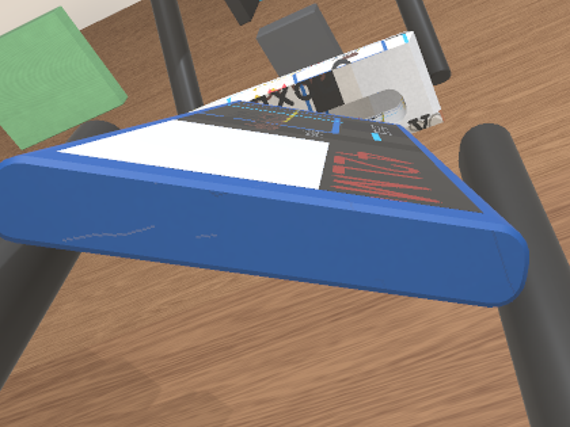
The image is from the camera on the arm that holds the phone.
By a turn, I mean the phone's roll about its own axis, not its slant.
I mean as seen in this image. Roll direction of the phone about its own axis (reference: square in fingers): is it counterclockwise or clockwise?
Clockwise
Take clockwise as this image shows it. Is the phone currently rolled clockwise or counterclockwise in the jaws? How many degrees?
8° clockwise
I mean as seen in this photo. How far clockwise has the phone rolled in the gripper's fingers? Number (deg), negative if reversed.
8
